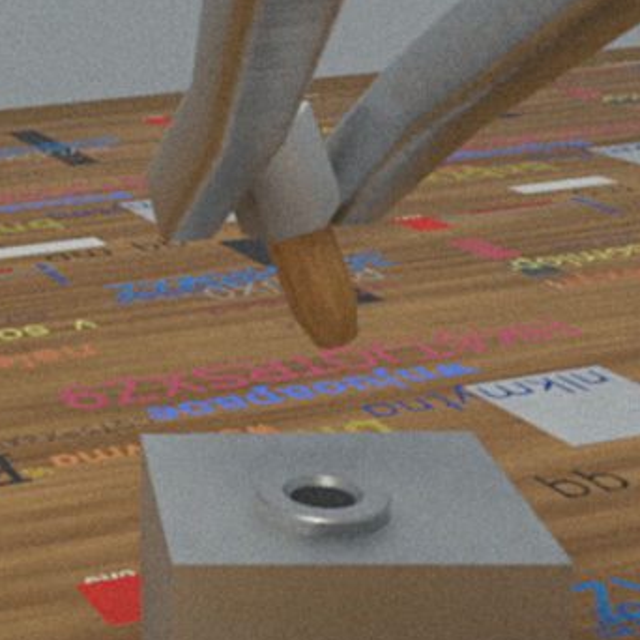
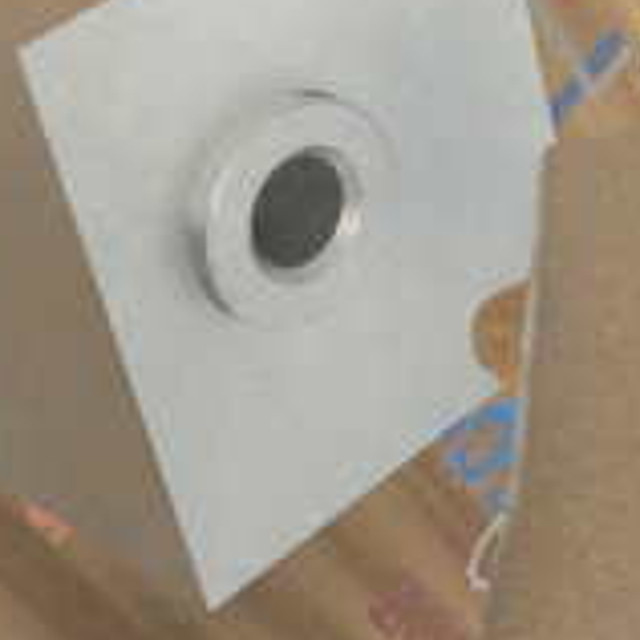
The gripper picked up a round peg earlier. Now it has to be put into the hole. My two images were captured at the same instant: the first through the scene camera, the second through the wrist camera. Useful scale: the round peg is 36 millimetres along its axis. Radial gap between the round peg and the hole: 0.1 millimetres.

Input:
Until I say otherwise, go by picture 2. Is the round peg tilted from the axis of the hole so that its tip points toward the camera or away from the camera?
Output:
away
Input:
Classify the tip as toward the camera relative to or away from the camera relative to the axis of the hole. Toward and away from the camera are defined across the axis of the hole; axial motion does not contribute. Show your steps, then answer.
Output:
Picture 2: tip at (509, 333), hole at (307, 215)
Picture 1: tip at (335, 336), hole at (322, 491)
Let g be the gap along the axis, d the offset away from picture 2's camera, and s the offset downward in picture 2
s ≈ 2.1 mm
In picture 2 it looks 17.0 mm out along the axis: 0.69 g + 0.72 d - 0.01 s = 17.0
In picture 1 it looks 22.4 mm out along the axis: 0.91 g + 0.33 d - 0.25 s = 22.4
Solving: g = 25.5 mm, d = -0.8 mm
Answer: toward
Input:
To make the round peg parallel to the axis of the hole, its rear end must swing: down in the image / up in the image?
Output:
down
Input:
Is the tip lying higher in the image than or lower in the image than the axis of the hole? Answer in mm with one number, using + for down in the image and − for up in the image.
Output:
2.1
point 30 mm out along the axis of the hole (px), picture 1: (328, 303)
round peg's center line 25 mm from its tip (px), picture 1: (281, 189)
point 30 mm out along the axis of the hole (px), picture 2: (571, 328)
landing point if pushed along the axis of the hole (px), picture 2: (288, 236)
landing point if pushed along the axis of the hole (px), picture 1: (330, 498)
